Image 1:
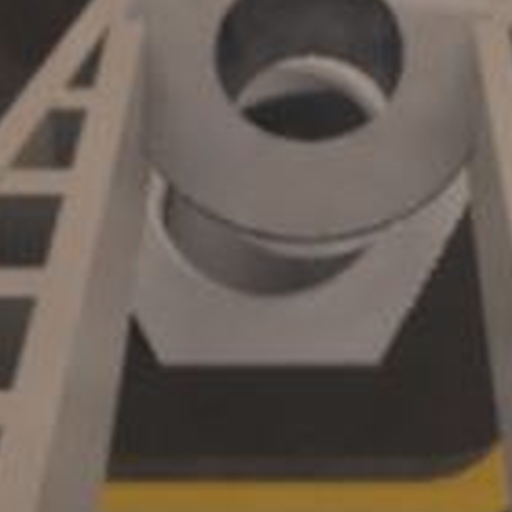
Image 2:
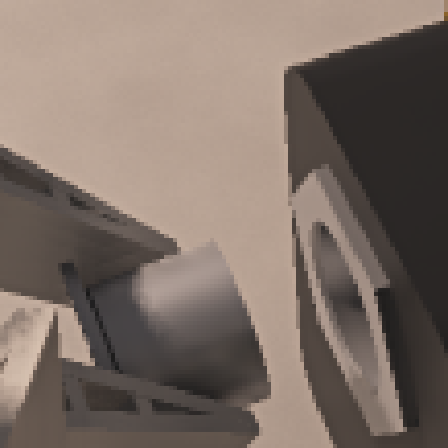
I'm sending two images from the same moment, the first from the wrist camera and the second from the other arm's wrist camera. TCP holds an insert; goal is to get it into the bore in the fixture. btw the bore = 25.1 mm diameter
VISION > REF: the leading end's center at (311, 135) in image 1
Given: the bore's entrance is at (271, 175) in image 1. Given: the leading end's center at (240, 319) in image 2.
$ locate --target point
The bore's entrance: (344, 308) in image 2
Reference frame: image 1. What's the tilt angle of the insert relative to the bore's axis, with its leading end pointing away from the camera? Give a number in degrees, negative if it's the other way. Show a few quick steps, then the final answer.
If it were straight, the insert would be seen about 17° from end-on
It's seen about 19° from end-on
Its tail end leans 19 - 17 = 2° away from the camera, so its leading end points towards the camera
Final answer: -2
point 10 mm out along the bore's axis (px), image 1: (270, 148)
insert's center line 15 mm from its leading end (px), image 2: (142, 356)
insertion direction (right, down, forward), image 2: [0.93, -0.31, 0.20]
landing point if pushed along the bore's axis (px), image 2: (333, 287)
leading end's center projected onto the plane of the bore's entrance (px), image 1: (309, 175)
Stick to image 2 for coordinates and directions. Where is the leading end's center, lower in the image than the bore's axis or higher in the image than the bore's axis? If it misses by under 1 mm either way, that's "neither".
higher
